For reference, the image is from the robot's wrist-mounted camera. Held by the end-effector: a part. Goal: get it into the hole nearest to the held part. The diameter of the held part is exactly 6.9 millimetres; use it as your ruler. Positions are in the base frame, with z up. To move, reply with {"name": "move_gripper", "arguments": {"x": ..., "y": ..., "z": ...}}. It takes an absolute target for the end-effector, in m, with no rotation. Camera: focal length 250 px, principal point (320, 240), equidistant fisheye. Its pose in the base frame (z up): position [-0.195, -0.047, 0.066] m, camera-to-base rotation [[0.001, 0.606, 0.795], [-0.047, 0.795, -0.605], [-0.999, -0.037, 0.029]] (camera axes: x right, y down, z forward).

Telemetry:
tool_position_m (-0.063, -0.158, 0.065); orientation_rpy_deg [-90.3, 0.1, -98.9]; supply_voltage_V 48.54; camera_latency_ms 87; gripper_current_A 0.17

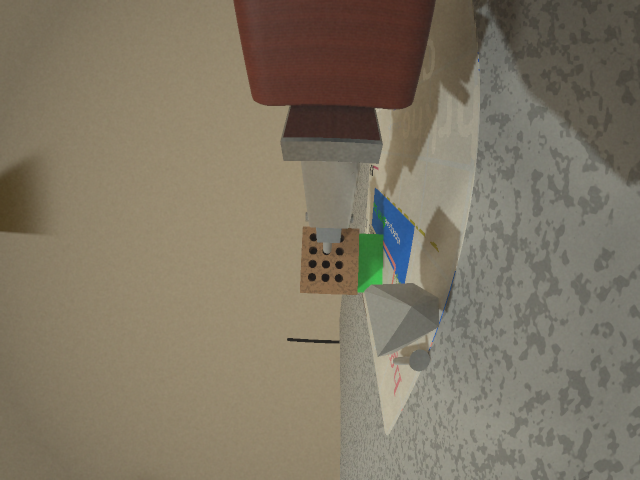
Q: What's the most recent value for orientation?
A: [-90.3, 0.1, -98.9]
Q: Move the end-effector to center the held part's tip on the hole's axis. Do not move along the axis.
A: {"name": "move_gripper", "arguments": {"x": -0.063, "y": -0.158, "z": 0.066}}
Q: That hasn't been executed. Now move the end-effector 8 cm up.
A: {"name": "move_gripper", "arguments": {"x": -0.063, "y": -0.158, "z": 0.145}}
